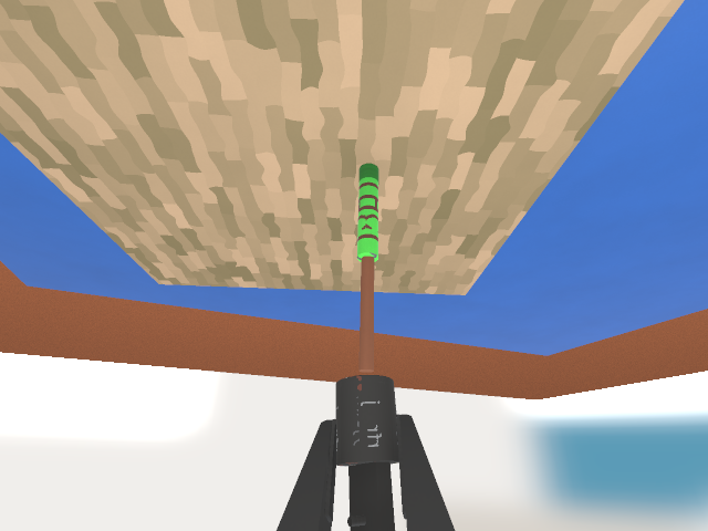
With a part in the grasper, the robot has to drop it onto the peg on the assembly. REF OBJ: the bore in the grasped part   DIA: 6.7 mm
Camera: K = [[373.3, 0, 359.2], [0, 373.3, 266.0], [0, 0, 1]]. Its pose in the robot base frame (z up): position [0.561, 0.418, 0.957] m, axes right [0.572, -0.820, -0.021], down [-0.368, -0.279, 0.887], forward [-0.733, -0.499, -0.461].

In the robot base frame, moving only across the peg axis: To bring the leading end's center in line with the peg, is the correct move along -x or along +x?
-x

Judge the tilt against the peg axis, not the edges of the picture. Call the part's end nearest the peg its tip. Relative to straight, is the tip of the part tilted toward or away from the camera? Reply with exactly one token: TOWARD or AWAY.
AWAY

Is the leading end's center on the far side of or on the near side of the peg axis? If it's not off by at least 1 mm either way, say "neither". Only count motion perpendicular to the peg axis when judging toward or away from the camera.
near side

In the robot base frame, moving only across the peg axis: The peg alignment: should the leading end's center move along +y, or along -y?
-y

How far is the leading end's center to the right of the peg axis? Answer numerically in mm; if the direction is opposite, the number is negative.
-1

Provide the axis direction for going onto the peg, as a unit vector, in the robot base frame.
[0.00, 0.00, -1.00]

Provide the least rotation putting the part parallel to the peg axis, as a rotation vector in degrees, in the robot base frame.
[-1, -5, 0]

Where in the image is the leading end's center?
[364, 382]

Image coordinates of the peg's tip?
[366, 370]

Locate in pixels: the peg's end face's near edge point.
[366, 369]

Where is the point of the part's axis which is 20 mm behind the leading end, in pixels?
[368, 459]

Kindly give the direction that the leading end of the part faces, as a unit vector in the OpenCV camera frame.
[-0.04, -0.85, 0.52]

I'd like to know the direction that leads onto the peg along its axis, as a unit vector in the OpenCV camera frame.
[0.02, -0.89, 0.46]

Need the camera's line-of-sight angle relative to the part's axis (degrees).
76

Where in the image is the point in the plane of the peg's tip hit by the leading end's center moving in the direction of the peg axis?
[365, 340]
